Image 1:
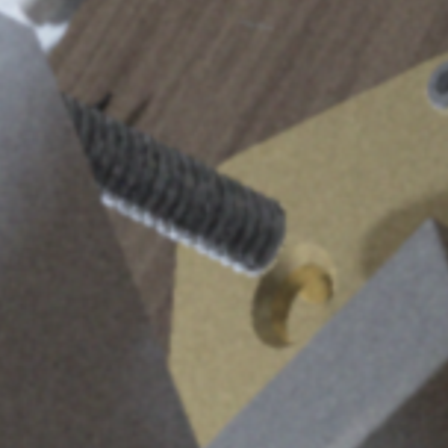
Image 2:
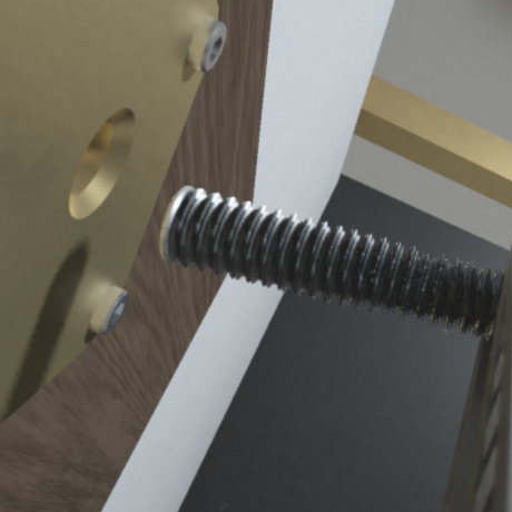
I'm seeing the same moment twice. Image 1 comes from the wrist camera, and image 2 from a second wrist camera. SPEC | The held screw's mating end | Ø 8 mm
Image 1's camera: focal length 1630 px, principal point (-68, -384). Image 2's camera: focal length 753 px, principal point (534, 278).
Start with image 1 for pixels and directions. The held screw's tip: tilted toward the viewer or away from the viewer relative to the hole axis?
Toward
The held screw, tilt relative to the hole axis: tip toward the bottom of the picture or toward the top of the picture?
Up
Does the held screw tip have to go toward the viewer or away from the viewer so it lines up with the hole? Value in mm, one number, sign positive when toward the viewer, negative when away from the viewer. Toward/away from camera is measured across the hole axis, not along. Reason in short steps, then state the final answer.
Image 1: tip at (265, 239), hole at (292, 294)
Image 2: tip at (175, 223), hole at (104, 163)
Let g be the gap along the axis, d the offset away from image 1's camera, and s the offset downward in image 1
s ≈ -2.9 mm
In image 1 it looks 4.8 mm out along the axis: 0.78 g + 0.62 d + 0.01 s = 4.8
In image 2 it looks 2.5 mm across the axis (down is positive): -0.91 d - 0.41 s = 2.5
Solving: g = 7.3 mm, d = -1.4 mm
Answer: -1.4
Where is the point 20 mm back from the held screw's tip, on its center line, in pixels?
(99, 155)
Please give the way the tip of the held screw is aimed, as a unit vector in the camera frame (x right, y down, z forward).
[0.85, 0.48, 0.20]
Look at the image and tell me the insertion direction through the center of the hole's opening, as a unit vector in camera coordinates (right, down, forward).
[0.75, 0.61, 0.27]
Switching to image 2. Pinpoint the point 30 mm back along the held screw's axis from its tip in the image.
(475, 301)
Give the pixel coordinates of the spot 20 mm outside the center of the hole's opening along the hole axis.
(310, 252)
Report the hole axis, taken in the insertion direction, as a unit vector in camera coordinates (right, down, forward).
[-0.89, -0.40, -0.23]
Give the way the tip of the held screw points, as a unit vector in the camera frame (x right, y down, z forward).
[-0.96, -0.26, -0.15]
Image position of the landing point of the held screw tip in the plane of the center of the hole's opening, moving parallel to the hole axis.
(98, 191)
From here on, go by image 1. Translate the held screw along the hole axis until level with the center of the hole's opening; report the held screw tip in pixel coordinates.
(315, 275)
